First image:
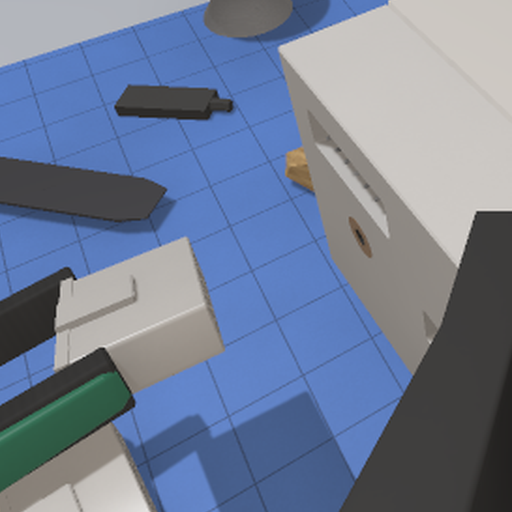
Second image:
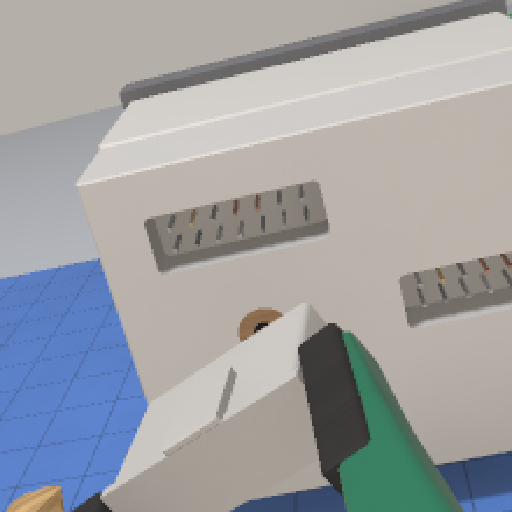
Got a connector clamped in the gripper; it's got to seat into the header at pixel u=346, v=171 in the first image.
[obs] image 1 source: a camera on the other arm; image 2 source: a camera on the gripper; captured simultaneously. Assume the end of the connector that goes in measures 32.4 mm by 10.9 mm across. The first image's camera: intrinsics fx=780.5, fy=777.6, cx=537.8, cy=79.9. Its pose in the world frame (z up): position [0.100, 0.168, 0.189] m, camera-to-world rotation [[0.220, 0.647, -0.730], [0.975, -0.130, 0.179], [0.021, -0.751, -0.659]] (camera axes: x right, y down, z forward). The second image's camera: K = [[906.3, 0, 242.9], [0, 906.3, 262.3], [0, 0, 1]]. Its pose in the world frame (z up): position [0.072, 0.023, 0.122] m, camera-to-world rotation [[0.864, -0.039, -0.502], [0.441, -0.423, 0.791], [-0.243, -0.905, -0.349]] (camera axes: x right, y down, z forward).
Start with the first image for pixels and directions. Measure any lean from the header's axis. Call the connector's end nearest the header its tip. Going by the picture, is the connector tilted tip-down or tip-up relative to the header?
tip-down

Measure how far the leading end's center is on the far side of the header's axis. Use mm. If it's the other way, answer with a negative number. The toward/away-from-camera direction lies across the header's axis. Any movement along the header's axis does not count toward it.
+11.1

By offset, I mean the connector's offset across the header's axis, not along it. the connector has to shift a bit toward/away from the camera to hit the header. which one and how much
toward, 11.1 mm

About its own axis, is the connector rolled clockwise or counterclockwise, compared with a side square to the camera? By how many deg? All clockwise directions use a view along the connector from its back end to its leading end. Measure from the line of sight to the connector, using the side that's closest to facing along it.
Clockwise, 26.3 deg

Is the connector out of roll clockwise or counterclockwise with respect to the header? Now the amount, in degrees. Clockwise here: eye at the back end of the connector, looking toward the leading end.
Counterclockwise, 24.7 deg

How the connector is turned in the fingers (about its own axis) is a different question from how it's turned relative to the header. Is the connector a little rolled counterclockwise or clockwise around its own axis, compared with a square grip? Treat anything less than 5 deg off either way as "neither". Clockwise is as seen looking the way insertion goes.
neither

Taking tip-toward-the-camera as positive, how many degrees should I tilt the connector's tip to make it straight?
-3.9 degrees

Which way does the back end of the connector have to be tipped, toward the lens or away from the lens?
Toward the lens

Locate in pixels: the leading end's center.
(205, 289)

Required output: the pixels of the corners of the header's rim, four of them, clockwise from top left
(305, 106), (383, 203), (390, 241), (314, 143)

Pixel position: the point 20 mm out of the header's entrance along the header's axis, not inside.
(250, 218)

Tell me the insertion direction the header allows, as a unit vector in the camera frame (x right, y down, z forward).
[0.79, -0.39, 0.47]

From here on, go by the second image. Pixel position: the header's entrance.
(237, 228)

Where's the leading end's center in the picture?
(245, 379)

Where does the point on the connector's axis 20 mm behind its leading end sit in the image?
(225, 453)

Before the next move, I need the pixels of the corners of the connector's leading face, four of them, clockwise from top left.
(146, 404), (306, 298), (350, 352), (189, 452)

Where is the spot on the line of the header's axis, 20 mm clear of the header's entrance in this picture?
(232, 269)

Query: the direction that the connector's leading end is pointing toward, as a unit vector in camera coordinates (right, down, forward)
[0.14, -0.39, 0.91]

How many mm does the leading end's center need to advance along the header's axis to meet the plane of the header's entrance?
32.0 mm

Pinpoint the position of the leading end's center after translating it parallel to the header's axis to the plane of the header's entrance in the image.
(250, 296)

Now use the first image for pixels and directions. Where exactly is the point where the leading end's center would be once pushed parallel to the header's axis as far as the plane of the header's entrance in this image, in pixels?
(353, 211)
